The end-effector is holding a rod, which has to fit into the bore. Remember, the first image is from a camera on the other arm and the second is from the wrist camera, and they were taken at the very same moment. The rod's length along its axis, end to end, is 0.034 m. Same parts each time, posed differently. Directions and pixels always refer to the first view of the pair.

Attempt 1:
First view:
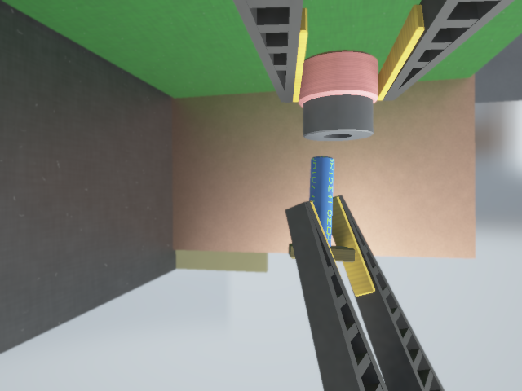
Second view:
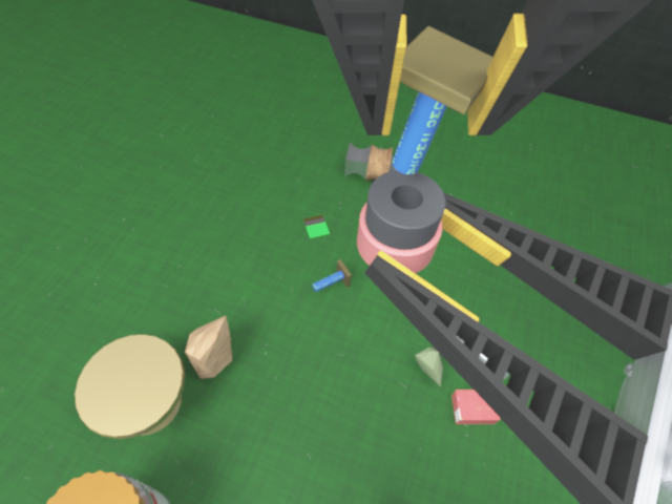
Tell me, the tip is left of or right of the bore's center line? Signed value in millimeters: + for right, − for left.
-5.1
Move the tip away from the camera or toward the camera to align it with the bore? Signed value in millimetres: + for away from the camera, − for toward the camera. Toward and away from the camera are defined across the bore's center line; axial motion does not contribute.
-3.4
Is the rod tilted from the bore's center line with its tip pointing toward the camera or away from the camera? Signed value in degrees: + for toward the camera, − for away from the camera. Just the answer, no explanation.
-6.6
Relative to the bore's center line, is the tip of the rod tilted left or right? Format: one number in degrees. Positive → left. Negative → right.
-2.4
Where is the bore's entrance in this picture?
(337, 136)
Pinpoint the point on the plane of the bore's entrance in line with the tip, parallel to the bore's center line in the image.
(322, 138)
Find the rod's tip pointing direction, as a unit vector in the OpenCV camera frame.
[0.06, -0.99, 0.11]

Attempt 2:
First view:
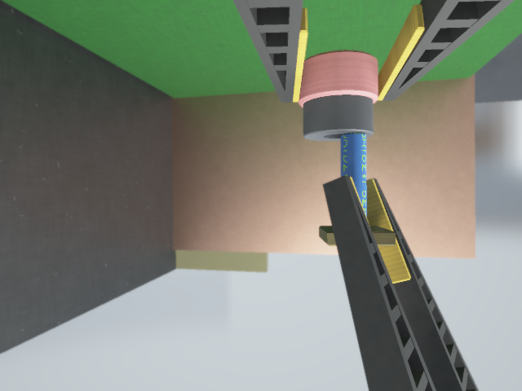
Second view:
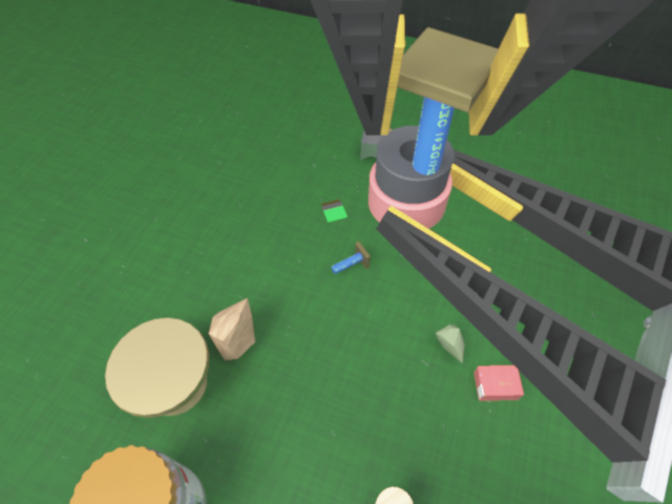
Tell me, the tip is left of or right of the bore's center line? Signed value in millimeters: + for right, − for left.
+4.9
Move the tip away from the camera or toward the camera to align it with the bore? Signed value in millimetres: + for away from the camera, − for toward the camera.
+4.4
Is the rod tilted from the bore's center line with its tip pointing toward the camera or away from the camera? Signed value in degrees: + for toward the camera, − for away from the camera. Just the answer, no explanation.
0.0
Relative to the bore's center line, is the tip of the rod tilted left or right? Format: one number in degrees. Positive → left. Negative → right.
0.0
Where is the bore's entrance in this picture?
(337, 136)
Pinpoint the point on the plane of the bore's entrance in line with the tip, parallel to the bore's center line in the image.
(353, 133)
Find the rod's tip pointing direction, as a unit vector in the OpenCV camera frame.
[-0.01, -1.00, 0.00]

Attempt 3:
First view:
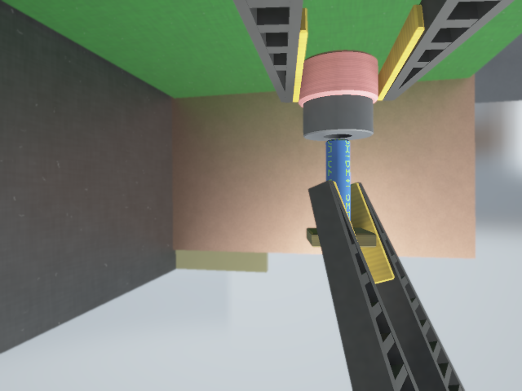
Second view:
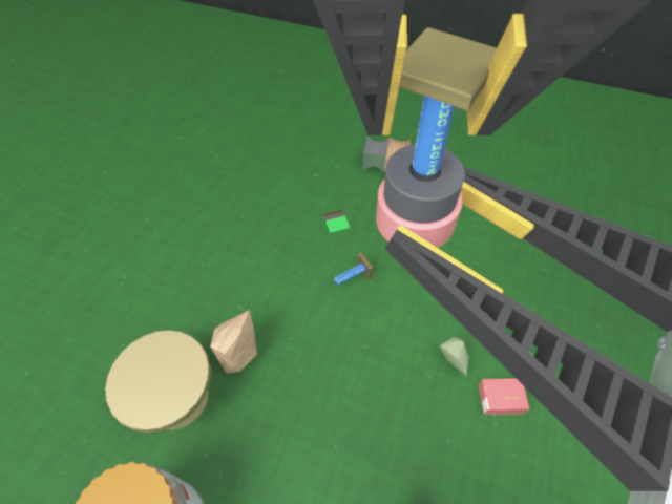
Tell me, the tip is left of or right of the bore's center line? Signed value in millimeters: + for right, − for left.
0.0
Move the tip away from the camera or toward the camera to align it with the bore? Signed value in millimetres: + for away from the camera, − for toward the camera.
0.0
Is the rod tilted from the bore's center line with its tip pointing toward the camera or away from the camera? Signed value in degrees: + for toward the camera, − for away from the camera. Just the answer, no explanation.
0.0
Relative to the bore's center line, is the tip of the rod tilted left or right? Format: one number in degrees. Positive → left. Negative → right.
0.0
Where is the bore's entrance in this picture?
(337, 136)
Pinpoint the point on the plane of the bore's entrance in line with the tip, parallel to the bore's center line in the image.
(337, 136)
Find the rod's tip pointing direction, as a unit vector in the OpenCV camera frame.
[-0.01, -1.00, 0.00]

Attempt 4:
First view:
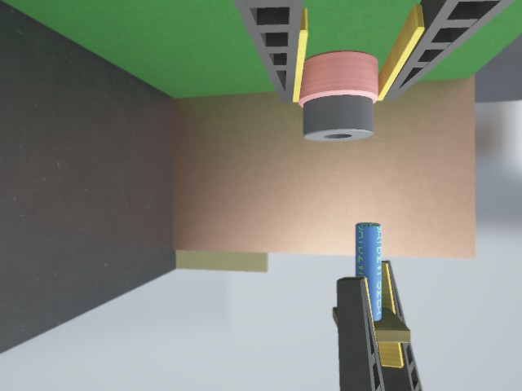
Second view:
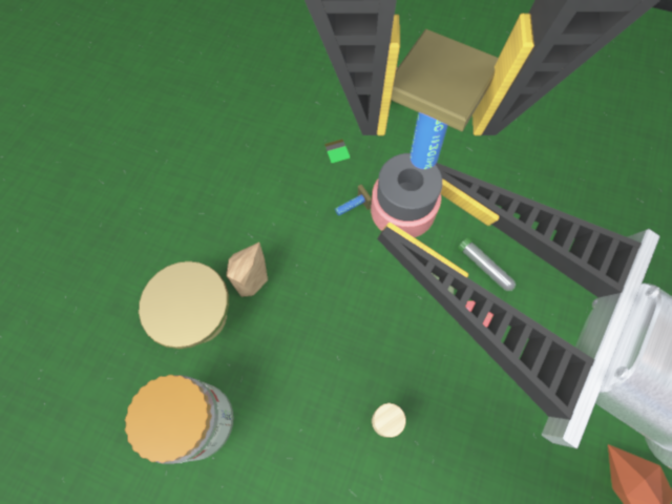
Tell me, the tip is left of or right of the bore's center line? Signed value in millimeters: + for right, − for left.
+9.4
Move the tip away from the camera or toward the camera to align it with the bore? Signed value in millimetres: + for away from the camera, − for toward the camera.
+2.7
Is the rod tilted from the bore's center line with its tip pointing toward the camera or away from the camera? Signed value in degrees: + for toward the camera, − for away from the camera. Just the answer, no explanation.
+1.1
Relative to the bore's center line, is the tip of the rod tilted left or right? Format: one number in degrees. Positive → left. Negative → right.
-0.4
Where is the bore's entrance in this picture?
(337, 136)
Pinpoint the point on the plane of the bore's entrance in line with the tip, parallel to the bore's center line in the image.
(367, 133)
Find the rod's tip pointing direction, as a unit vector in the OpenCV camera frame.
[-0.01, -1.00, -0.02]
